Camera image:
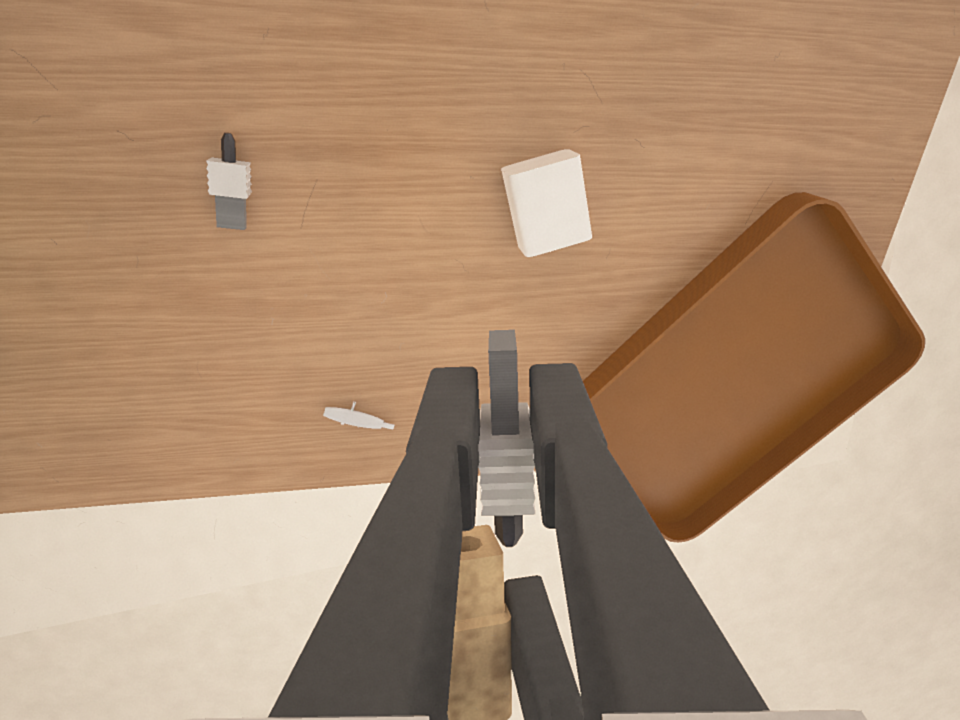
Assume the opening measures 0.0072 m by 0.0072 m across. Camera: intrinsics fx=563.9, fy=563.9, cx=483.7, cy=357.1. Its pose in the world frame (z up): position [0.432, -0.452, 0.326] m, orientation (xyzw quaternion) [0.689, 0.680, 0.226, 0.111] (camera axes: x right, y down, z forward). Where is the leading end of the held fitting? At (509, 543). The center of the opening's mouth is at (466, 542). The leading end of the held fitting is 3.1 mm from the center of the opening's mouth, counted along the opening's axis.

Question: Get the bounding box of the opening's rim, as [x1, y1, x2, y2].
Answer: [450, 534, 482, 551]
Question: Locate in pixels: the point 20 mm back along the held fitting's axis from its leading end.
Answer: (506, 464)
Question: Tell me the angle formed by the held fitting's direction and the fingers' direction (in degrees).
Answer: 90
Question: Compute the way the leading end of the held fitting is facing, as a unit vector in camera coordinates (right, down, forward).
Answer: [0.04, 0.95, 0.32]
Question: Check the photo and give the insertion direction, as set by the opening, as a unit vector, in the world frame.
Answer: [0.96, 0.00, 0.29]
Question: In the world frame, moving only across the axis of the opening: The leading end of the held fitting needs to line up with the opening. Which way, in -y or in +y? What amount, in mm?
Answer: 8.9 mm -y
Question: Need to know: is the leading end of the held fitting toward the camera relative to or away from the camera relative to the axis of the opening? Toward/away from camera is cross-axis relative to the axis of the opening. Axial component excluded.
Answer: toward
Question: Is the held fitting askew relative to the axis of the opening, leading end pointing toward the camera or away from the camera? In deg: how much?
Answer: 8 deg away
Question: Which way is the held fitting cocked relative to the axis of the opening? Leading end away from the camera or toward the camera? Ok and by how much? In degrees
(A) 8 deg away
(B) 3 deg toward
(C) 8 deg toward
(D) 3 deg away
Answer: A
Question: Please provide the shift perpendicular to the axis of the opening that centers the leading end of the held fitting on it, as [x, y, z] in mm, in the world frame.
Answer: [2.2, -8.9, -7.2]
